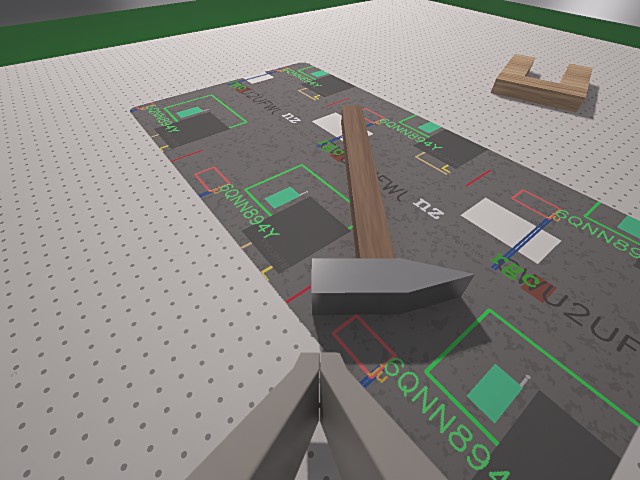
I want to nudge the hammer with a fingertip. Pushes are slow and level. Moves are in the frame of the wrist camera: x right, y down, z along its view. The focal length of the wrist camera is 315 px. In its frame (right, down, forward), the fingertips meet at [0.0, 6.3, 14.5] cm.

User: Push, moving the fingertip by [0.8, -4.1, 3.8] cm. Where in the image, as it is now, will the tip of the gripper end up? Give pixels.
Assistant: [333, 277]

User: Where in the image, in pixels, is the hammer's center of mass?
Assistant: [372, 265]

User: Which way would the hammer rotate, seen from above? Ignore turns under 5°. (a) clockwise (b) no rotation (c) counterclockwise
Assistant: a

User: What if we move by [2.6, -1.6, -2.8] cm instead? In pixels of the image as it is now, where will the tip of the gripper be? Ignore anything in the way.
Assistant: [389, 365]

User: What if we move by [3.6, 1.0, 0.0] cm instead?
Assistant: [397, 398]
